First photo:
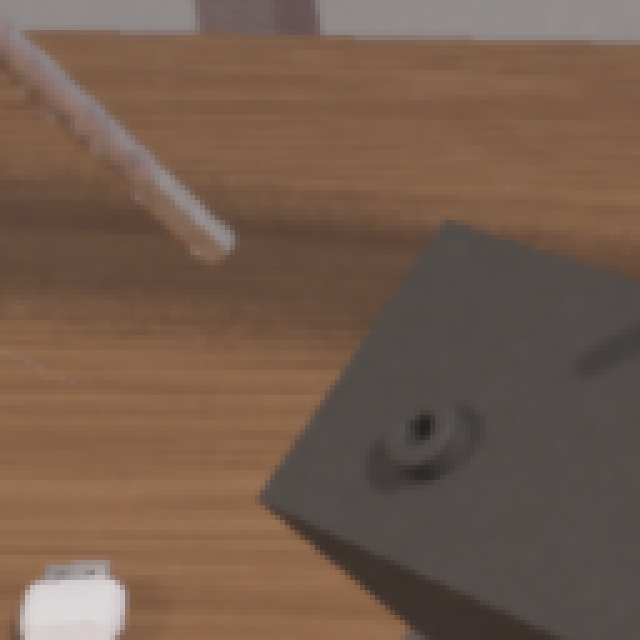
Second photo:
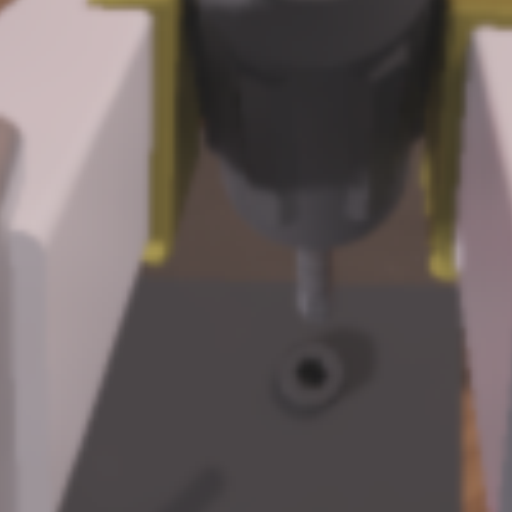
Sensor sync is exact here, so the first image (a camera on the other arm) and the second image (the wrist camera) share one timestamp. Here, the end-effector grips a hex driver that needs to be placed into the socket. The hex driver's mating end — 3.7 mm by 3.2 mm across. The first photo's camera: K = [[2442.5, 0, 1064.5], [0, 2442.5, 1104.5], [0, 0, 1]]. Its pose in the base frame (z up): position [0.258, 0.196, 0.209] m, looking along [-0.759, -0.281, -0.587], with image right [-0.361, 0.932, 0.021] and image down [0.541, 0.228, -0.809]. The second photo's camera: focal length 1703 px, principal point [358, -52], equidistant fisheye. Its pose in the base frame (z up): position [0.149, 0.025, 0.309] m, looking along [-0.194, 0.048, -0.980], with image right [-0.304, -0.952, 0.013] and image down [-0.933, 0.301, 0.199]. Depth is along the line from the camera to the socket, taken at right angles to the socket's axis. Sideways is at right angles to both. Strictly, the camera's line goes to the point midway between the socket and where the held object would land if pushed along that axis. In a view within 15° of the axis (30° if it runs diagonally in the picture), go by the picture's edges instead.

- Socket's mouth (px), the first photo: [416, 428]
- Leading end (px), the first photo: [219, 249]
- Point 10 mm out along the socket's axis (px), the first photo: [350, 366]
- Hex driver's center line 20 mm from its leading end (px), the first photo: [50, 91]
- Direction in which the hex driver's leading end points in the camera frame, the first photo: [0.39, 0.34, 0.85]
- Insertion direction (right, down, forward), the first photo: [0.39, 0.35, 0.85]
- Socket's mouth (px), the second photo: [312, 372]
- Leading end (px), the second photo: [317, 309]
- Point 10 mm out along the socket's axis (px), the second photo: [313, 352]
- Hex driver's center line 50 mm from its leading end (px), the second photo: [314, 135]
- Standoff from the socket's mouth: 27.3 mm
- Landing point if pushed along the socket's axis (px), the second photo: [315, 369]
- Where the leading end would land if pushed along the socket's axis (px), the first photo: [411, 431]

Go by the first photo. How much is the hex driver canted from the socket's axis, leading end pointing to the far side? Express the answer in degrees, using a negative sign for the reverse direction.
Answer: 1

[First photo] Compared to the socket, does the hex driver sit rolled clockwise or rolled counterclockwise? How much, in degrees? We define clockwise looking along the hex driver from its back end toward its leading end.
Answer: Unclear from this view: somewhere between 27° clockwise and 13° counterclockwise. A closer look or another angle would help.
